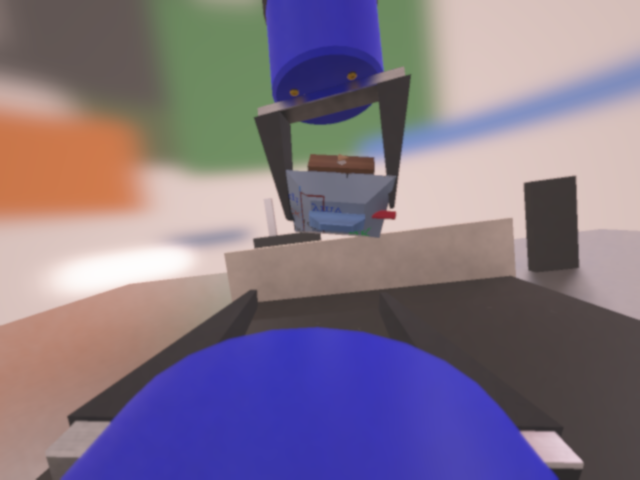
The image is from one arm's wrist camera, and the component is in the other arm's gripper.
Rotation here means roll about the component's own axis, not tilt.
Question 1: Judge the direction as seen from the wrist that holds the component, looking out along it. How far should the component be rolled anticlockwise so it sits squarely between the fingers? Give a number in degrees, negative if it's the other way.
-15

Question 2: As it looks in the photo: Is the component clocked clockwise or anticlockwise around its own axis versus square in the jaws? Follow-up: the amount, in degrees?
clockwise, 15 deg

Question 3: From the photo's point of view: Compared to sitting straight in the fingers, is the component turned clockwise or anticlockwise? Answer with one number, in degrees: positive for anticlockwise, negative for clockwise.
-15

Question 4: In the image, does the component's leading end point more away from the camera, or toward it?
toward

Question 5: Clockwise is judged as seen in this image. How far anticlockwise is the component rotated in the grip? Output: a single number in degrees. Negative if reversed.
-15
